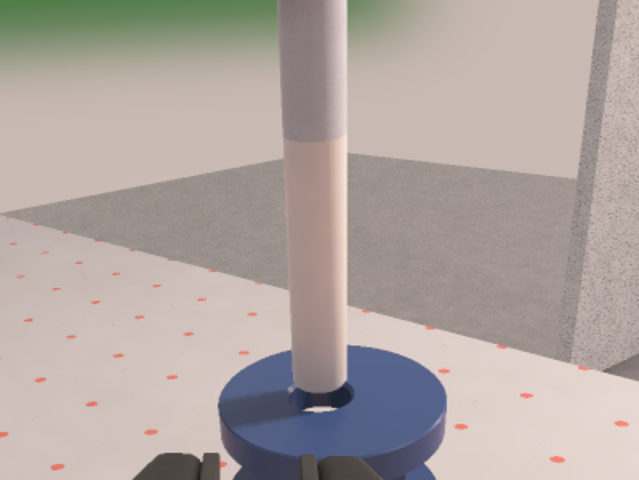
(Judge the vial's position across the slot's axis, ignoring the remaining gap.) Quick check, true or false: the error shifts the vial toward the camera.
True
